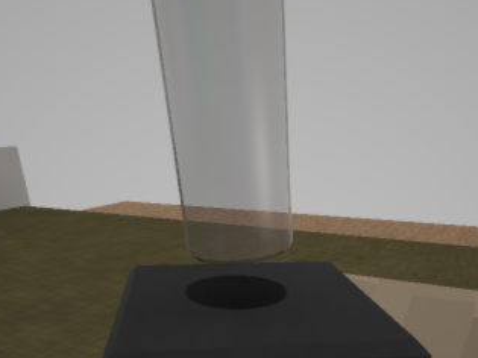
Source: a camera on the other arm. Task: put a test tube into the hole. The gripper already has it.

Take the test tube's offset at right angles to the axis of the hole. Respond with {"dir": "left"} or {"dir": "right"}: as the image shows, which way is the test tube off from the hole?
{"dir": "right"}
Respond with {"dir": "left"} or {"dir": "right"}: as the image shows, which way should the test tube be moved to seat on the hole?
{"dir": "left"}
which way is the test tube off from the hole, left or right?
right
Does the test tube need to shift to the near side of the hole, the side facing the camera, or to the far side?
far
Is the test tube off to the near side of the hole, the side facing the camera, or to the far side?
near
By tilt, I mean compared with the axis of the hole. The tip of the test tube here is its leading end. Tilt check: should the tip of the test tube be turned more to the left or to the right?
left
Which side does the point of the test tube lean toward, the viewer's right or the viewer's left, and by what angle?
The viewer's right, 5°
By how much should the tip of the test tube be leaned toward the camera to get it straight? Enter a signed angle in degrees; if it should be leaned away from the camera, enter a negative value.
2°
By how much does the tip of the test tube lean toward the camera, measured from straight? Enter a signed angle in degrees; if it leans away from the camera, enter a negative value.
-2°
